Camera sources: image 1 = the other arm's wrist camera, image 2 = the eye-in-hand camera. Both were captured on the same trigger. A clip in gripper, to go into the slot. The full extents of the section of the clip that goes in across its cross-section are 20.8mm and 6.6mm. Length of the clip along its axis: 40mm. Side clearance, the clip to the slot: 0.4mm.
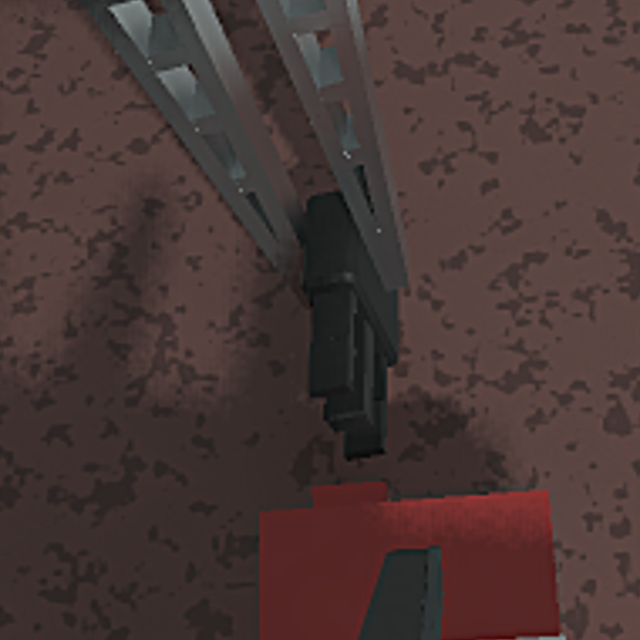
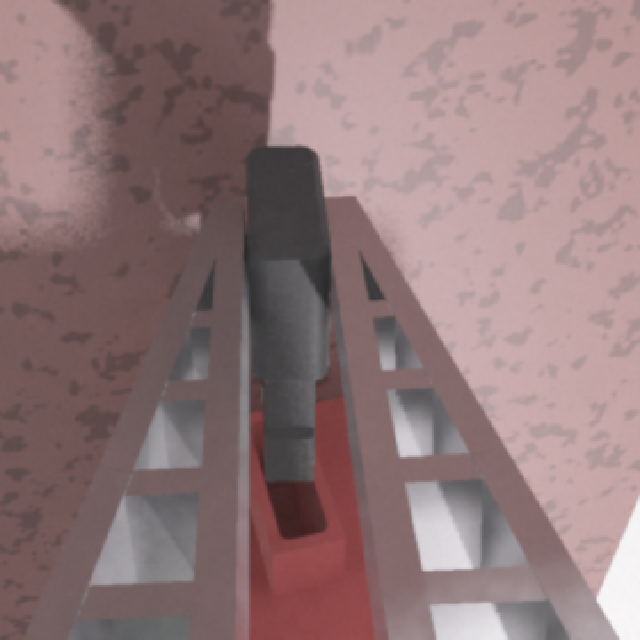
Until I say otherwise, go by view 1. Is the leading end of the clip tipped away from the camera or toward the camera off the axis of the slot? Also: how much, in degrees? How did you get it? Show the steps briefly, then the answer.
Leading end at (347, 424)
30 mm back along its center line: (352, 282)
If it were straight, that would be at (343, 267)
The difference has a component of 13.2 px away from the camera
At about 3.45 px/mm, that's 13.2 / 3.45 = 3.8 mm
Its back end leans asin(3.8 / 30) = 7° that way, so its leading end points toward the camera
=> 7° toward
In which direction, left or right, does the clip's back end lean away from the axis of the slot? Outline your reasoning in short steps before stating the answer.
Leading end at (347, 424)
30 mm back along its center line: (352, 282)
If it were straight, that would be at (343, 267)
The difference has a component of 8.7 px right
At about 6.06 px/mm, that's 8.7 / 6.06 = 1.4 mm
Its back end leans asin(1.4 / 30) = 3° that way, so its leading end points left
=> Right
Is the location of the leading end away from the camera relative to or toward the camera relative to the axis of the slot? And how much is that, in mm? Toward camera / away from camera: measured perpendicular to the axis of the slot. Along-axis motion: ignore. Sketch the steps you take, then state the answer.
View 1: leading end at (347, 424), slot at (358, 521)
View 2: leading end at (286, 429), slot at (287, 474)
Let g be the gap along the axis, d the offset away from view 1's camera, and s the offset to the right in view 1
s ≈ -1.2 mm
In view 1 it looks 15.5 mm out along the axis: 0.89 g - 0.46 d = 15.5
In view 2 it looks 6.1 mm out along the axis: 0.56 g + 0.77 d + 0.29 s = 6.1
Solving: g = 15.8 mm, d = -3.1 mm
=> 3.1 mm toward
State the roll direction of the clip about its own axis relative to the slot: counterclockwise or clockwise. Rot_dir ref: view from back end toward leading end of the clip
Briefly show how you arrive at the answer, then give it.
Across its leading end, its midline runs from (327, 427) to (367, 420)
Matched to the slot, that would run from (326, 425) to (368, 423)
So it's rolled about 12° clockwise
=> Clockwise
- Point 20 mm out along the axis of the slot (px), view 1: (355, 411)
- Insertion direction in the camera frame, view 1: [0.08, 0.88, -0.48]
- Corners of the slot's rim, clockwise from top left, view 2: (247, 423), (292, 414), (330, 530), (281, 541)
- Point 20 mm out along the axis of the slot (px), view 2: (286, 392)
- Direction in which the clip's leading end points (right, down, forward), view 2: [0.03, 0.86, 0.52]
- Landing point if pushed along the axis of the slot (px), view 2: (286, 493)
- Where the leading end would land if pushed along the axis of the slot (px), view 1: (350, 512)
